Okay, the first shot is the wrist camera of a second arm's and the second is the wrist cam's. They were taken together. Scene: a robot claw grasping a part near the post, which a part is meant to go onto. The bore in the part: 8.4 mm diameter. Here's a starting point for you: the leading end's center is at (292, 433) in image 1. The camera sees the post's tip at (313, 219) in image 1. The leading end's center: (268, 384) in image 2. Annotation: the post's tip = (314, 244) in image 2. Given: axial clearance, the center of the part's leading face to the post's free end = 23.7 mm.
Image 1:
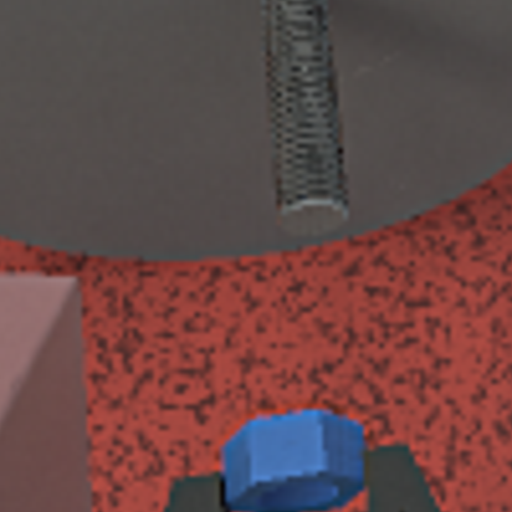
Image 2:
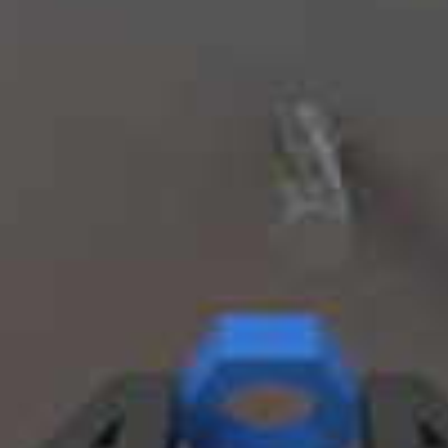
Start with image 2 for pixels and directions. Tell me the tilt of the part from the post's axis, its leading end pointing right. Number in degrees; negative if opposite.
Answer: -1
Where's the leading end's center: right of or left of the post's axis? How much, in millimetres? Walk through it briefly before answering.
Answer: Leading end at (268, 384), post at (314, 244)
Gap along the axis ≈ 23.7 mm
Pushed straight on, it lands at (268, 264)
Its miss has a component of 46.6 px left
Scale that way ≈ 10.48 px/mm
Offset = 46.6 / 10.48 = 4.4 mm
=> left, 4.4 mm
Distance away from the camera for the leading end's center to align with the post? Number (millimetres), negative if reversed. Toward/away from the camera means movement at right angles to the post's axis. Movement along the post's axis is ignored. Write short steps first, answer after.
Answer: Image 2: leading end at (268, 384), post at (314, 244)
Image 1: leading end at (292, 433), post at (313, 219)
Let g be the gap along the axis, d the offset away from image 2's camera, and s the offset to the right in image 2
s ≈ -4.4 mm
In image 2 it looks 11.0 mm out along the axis: 0.39 g + 0.92 d + 0.04 s = 11.0
In image 1 it looks 22.0 mm out along the axis: 0.88 g + 0.47 d - 0.06 s = 22.0
Solving: g = 23.5 mm, d = 2.2 mm
=> -2.2
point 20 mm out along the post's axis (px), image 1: (328, 387)
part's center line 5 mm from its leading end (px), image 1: (296, 479)
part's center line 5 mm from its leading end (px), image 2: (269, 417)
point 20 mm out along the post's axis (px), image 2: (321, 340)
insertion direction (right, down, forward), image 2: [0.00, -0.50, 0.87]
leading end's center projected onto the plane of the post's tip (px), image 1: (276, 234)
